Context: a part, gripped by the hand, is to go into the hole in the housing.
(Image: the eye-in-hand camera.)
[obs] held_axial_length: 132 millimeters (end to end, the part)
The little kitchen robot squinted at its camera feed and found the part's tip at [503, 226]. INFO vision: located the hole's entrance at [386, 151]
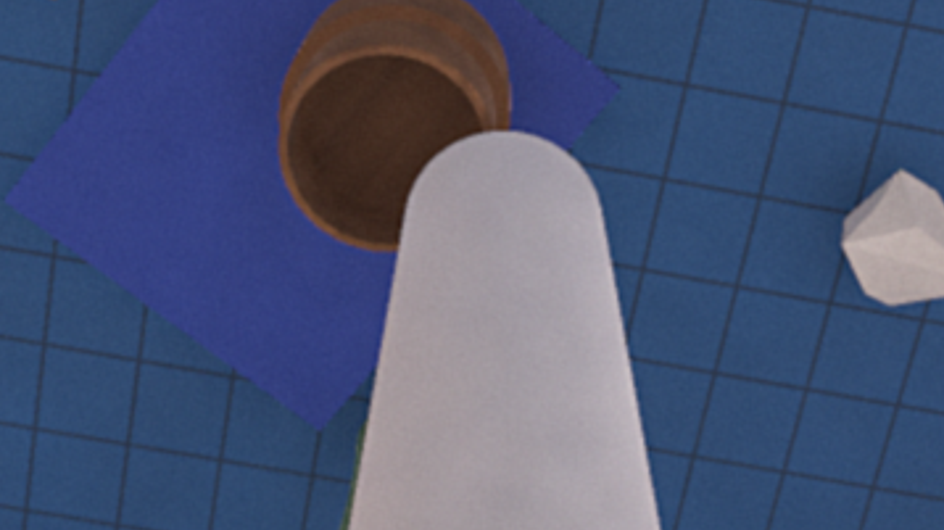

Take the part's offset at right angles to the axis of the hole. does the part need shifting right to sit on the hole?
no

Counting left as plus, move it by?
16.2 mm

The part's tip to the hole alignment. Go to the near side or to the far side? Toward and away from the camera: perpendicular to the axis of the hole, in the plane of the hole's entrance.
Near side

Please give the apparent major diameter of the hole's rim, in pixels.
199 px

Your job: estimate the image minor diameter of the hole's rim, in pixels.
188 px

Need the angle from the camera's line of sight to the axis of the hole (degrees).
17.0°

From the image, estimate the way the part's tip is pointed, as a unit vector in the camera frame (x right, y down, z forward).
[0.00, -0.32, 0.95]

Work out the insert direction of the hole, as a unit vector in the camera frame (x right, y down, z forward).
[0.00, -0.32, 0.95]

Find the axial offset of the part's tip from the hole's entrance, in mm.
6.6 mm
